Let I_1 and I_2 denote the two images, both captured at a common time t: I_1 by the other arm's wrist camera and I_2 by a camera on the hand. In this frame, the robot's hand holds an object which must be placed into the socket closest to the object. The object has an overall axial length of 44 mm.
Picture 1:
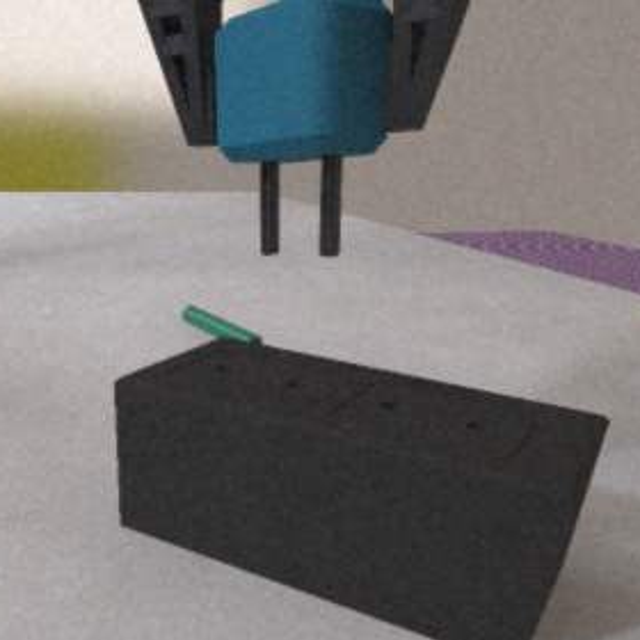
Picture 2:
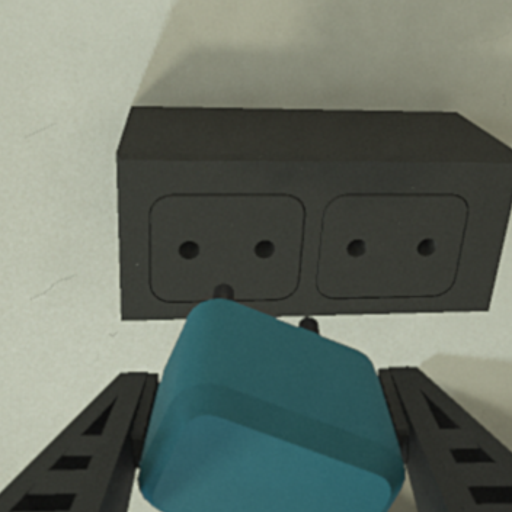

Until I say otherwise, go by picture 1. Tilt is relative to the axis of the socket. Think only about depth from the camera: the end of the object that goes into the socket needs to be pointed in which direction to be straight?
Away from the camera

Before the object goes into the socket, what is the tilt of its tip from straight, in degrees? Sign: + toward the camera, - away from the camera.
+7°

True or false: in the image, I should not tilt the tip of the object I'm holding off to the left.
False

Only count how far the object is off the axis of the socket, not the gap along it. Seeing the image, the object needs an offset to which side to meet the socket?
The left

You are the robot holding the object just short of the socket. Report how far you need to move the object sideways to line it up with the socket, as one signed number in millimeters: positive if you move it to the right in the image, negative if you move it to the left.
-6.6 mm
